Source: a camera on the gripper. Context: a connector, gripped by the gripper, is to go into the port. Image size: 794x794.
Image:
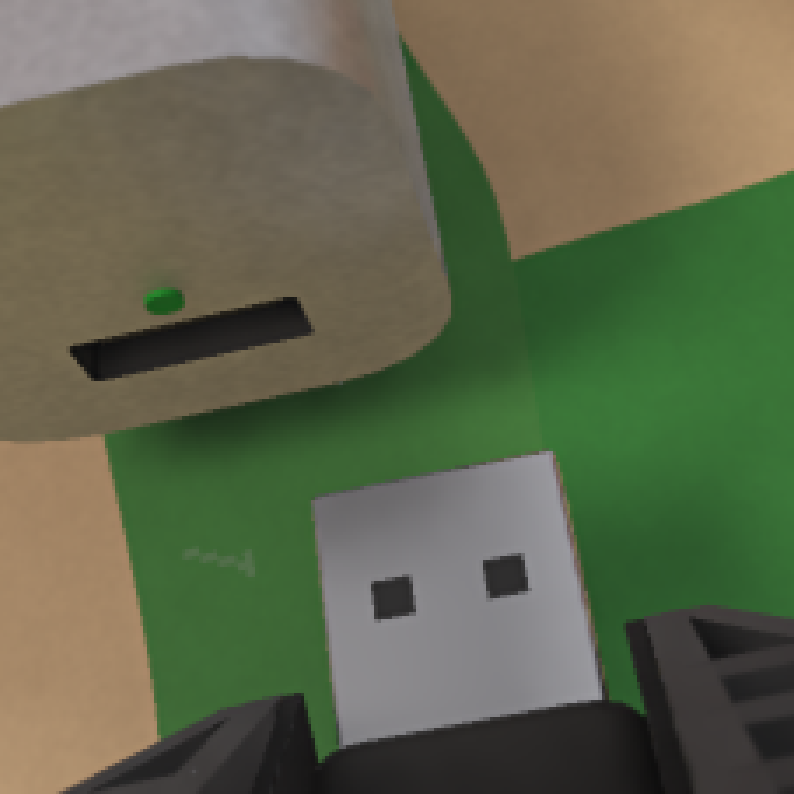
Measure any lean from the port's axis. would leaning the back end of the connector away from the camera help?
yes
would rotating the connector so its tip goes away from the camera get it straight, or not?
no
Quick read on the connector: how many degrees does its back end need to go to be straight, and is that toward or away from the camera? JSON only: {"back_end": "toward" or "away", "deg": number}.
{"back_end": "away", "deg": 4.0}
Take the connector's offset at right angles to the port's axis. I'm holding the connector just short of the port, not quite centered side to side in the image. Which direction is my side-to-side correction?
Leftward.
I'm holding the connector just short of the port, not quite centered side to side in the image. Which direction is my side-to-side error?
Rightward.
